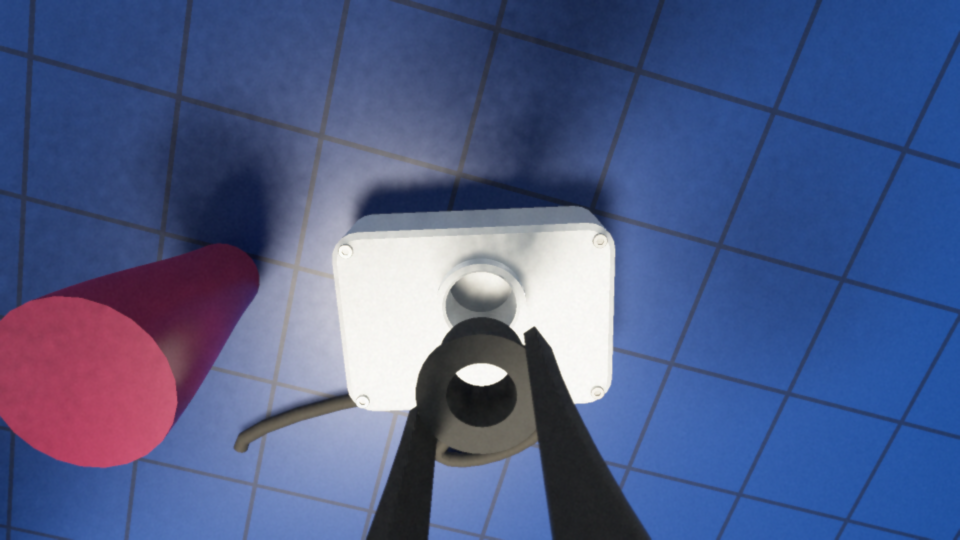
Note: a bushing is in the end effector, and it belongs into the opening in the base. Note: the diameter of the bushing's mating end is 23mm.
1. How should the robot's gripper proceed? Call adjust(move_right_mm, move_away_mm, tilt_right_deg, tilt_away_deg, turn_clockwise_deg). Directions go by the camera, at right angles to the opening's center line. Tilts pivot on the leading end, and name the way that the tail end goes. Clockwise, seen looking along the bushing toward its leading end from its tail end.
adjust(-0.1, 0.1, 0, 0, 0)
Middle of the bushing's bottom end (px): x=481, y=357
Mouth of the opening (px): x=481, y=307
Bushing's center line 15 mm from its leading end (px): x=481, y=384
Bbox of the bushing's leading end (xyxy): [438, 317, 524, 395]
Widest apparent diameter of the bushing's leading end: 87 px
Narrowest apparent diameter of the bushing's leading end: 79 px
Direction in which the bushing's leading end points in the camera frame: [0.00, -0.30, 0.95]
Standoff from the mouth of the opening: 37 mm
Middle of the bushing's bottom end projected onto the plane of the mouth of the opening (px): x=481, y=307
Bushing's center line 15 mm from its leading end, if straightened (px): x=481, y=384
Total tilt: 0°
